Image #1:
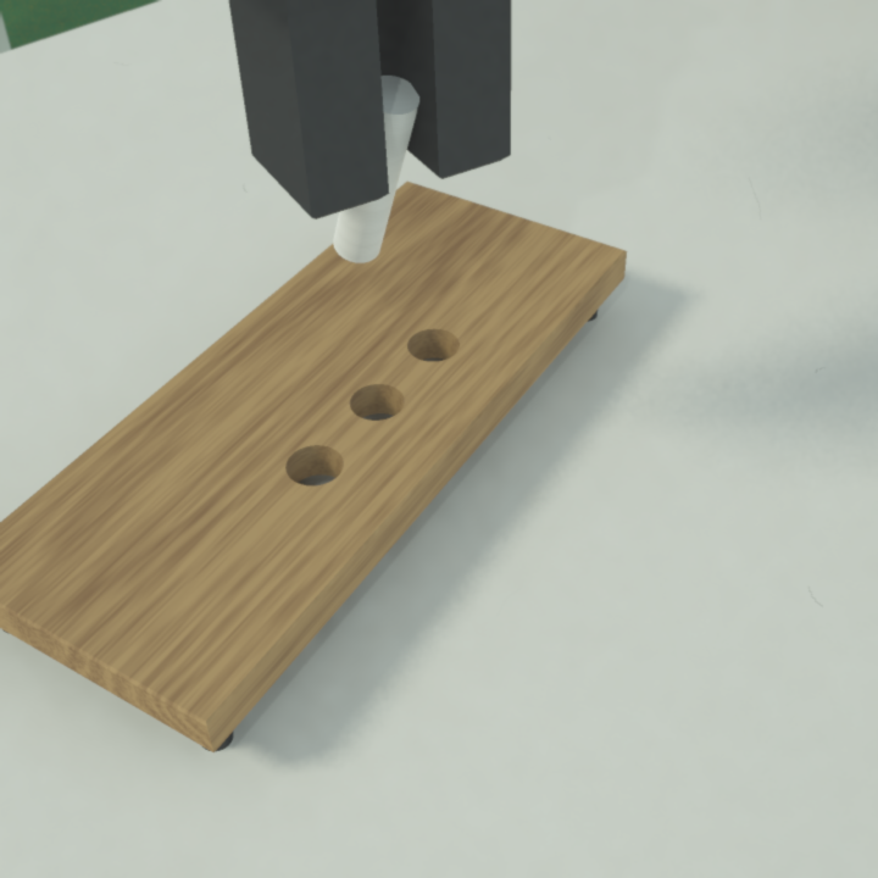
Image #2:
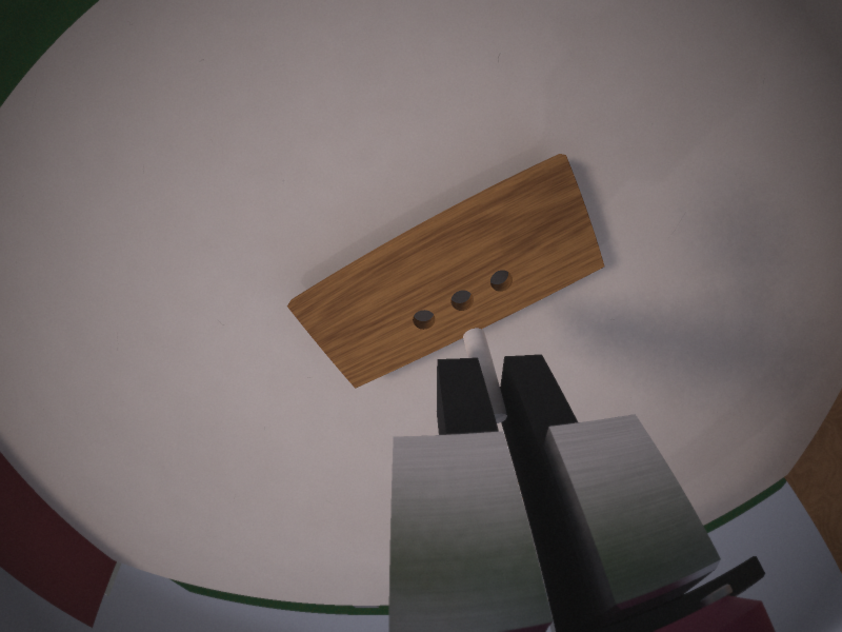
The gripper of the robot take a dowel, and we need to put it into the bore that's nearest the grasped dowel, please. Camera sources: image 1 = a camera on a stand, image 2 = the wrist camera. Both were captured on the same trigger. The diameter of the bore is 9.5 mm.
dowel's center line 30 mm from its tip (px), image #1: (391, 100)
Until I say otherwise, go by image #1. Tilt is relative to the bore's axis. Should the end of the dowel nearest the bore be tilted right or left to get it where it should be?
right
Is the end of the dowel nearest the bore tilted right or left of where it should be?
left
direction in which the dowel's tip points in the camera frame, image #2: [-0.11, -0.75, 0.66]
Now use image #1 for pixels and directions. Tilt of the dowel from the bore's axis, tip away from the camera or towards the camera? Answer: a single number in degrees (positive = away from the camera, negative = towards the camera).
16.0
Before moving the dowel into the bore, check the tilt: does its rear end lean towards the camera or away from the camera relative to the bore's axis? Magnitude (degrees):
towards, 16.0°
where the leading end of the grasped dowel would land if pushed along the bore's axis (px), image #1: (368, 393)
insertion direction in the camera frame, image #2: [-0.03, -0.49, 0.87]
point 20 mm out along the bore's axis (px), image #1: (370, 308)
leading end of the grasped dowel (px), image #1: (356, 244)
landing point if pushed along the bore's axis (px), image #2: (461, 294)
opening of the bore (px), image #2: (462, 300)
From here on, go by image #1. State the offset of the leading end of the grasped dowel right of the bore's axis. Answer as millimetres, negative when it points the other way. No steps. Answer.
-1.3
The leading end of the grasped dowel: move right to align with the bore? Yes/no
yes
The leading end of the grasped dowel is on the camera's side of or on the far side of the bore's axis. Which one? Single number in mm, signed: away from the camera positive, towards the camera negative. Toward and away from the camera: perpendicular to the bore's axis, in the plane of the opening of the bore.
2.3
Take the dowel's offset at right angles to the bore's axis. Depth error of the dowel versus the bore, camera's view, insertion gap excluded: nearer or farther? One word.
farther
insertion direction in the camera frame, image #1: [0.02, 0.73, 0.68]
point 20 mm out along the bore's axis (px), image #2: (469, 325)
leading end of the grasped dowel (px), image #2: (474, 335)
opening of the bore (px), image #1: (377, 402)
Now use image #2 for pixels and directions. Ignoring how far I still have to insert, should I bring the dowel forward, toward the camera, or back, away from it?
I should bring it back.
